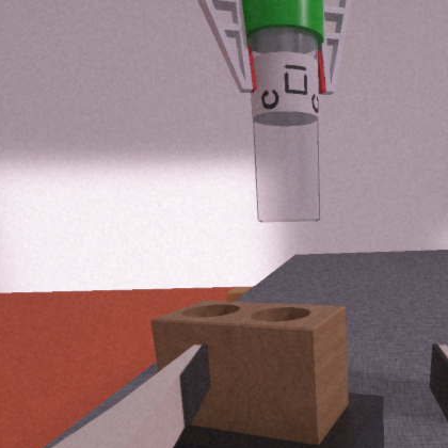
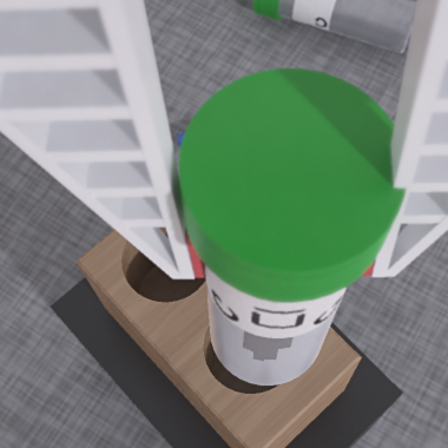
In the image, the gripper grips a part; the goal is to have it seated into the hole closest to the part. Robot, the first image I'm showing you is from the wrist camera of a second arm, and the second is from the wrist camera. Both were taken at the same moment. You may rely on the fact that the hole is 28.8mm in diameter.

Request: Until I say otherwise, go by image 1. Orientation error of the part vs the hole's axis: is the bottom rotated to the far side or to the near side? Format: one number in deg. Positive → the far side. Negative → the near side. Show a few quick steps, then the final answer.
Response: Bottom at [289, 221]
50 mm back along its center line: [285, 100]
If it were straight, that would be at [282, 99]
The difference has a component of 1.0 px to the far side
At about 0.55 px/mm, that's 1.0 / 0.55 = 1.8 mm
Its tail end leans asin(1.8 / 50) = 2° that way, so its bottom points to the near side
So: -2

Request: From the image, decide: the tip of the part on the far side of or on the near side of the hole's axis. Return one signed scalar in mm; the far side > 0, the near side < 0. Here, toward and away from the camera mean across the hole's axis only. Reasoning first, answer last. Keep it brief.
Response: Image 1: bottom at [289, 221], hole at [280, 313]
Image 2: bottom at [266, 330], hole at [250, 346]
Let g be the gap along the axis, d the offset away from image 1's camera, and s the offset to the right in image 1
s ≈ 6.4 mm
In image 1 it looks 40.5 mm out along the axis: 0.97 g + 0.23 d = 40.5
In image 2 it looks 3.8 mm out along the axis: 0.24 g + 0.89 d - 0.38 s = 3.8
Solving: g = 42.8 mm, d = -4.5 mm
So: -4.5
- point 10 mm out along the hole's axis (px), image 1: [279, 293]
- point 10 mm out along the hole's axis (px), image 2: [250, 338]
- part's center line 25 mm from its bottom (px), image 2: [271, 298]
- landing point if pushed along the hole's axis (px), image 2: [265, 367]
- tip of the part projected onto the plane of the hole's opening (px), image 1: [294, 315]

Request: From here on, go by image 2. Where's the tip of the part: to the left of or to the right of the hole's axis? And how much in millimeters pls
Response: 4.2 mm right

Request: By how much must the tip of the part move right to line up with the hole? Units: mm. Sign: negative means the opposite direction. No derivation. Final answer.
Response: -4.2
